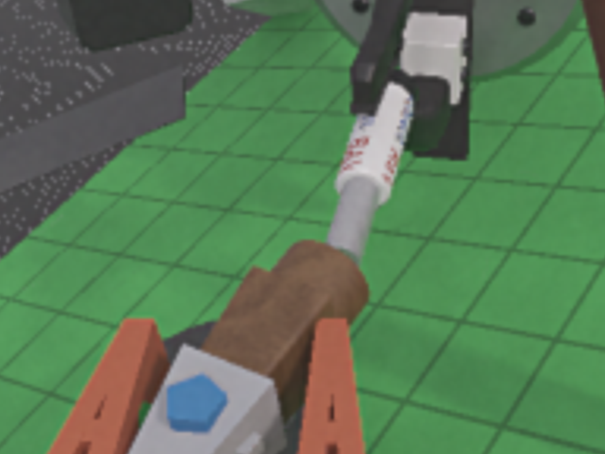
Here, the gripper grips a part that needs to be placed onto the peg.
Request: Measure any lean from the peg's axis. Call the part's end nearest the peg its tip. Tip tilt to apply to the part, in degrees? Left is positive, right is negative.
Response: +16.6°
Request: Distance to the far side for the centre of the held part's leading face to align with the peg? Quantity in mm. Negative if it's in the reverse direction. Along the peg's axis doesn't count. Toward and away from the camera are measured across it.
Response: 7
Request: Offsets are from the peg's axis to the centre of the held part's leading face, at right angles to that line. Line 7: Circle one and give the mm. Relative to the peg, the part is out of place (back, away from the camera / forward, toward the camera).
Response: Forward, toward the camera, 7 mm
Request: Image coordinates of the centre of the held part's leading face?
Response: (328, 275)
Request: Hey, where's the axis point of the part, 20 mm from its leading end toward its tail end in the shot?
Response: (258, 366)
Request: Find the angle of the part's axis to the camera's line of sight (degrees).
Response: 56.1
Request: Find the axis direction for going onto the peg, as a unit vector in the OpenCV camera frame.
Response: [0.15, -0.73, 0.67]
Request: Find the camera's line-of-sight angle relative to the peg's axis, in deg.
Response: 49.1
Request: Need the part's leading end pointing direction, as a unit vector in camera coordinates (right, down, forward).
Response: [0.44, -0.66, 0.61]
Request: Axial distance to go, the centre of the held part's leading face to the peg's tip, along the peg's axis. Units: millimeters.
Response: 9 mm
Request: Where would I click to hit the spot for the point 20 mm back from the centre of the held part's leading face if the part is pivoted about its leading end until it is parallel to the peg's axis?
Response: (297, 377)
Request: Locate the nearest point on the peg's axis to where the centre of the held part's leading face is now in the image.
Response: (328, 302)
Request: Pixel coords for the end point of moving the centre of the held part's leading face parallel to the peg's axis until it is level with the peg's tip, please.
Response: (341, 233)
